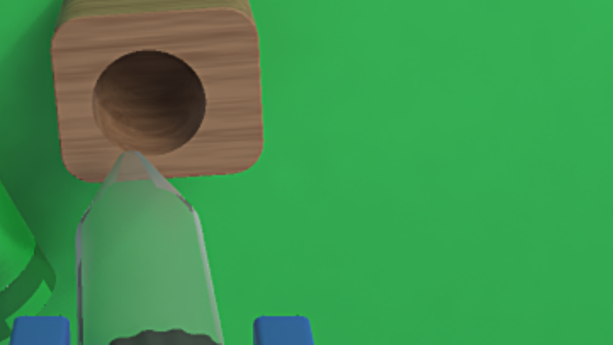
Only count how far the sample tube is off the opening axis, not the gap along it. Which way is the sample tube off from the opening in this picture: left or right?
left

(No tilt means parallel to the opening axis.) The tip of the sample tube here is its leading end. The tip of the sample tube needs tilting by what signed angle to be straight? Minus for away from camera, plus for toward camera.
-9.7°

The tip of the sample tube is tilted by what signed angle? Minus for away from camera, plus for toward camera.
+9.7°

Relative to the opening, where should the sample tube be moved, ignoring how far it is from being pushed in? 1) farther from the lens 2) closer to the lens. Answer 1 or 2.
2

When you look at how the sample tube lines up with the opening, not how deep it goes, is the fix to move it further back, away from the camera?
No

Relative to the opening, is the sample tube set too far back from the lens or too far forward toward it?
Too far back from the lens, 6 mm.

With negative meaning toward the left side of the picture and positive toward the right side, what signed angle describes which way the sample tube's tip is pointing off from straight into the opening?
-5.9°

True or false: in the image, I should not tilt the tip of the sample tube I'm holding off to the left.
True

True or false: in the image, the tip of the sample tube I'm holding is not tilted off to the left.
False
